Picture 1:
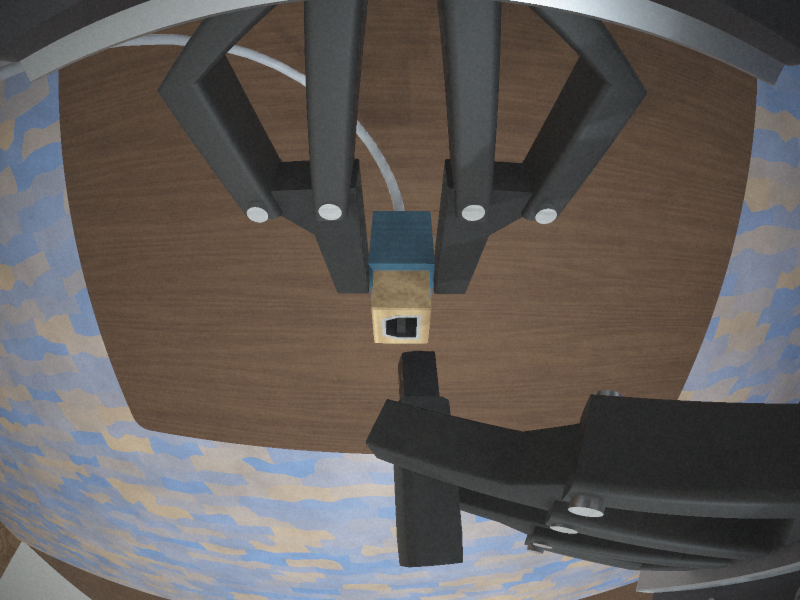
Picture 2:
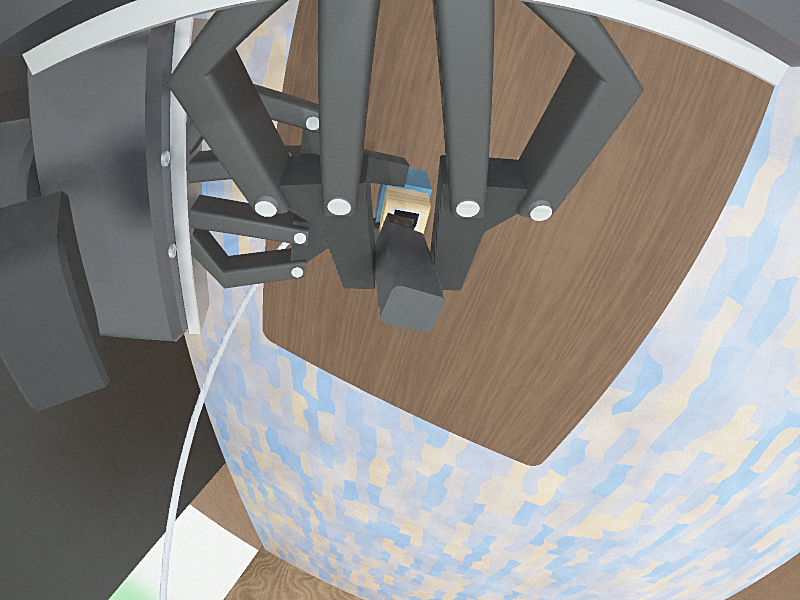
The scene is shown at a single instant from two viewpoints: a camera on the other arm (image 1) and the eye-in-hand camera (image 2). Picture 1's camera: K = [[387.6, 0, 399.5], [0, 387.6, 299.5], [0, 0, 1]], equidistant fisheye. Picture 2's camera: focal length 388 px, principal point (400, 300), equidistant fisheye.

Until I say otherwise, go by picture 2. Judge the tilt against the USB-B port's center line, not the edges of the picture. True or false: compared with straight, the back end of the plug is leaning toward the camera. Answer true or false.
true

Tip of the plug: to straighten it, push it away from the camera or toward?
Toward

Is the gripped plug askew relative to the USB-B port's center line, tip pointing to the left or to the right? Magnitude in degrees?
4° left

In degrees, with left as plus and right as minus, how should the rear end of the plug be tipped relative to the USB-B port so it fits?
+4°

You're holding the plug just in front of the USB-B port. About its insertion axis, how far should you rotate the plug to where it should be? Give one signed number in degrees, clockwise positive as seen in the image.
-9°

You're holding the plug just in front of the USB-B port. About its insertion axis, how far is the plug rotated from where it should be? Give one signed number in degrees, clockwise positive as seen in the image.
+9°

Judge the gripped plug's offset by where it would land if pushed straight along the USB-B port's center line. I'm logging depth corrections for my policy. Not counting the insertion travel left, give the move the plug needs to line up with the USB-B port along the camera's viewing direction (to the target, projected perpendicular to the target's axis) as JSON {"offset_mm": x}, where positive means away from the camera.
{"offset_mm": 4.3}

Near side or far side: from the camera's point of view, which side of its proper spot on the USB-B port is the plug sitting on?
Near side
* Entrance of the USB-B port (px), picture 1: (401, 327)
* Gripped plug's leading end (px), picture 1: (415, 358)
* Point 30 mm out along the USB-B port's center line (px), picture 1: (400, 439)
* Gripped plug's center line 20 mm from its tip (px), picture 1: (421, 442)
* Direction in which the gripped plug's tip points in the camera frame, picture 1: [-0.05, -0.80, 0.60]
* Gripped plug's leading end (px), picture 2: (395, 226)
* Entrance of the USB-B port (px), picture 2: (404, 221)
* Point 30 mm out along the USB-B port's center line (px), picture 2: (409, 266)
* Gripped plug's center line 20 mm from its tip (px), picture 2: (401, 255)
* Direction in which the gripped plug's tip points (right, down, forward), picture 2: [-0.09, -0.56, 0.82]
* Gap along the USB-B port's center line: 11.9 mm
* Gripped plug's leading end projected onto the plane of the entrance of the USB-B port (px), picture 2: (394, 211)
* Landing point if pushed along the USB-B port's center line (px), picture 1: (414, 317)
